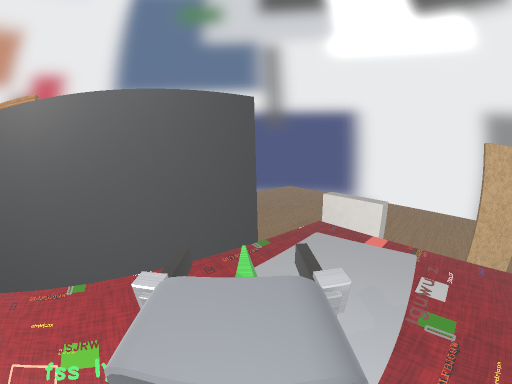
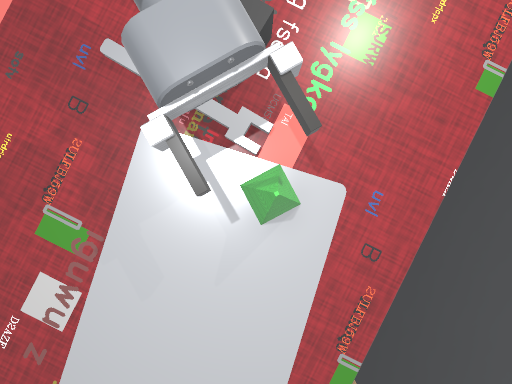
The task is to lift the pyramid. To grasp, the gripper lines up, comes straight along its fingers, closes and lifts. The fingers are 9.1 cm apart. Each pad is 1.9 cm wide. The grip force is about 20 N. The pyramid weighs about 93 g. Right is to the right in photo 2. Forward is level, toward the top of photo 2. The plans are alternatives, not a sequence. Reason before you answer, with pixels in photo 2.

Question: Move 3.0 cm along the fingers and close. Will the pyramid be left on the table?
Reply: Open fingertips: (228, 223) and (327, 167)
Their height above the table: 10.8 cm
Way in: clear.
The fingers overlap it by 0.4 cm from their tips.
Width at the pads: 0.5 cm
Once gripped, the pads press on it about 15° from head-on.
Weight: about 93 g
Center of mass: (271, 194)
The pads can hold that.
Answer: No

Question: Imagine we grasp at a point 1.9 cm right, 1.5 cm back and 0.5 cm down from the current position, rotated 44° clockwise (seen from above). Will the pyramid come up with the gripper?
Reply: Open fingertips: (228, 167) and (336, 195)
Their height above the table: 10.3 cm
Way in: clear.
Between the pads: nothing. They close 0.5 cm short of it.
Answer: No
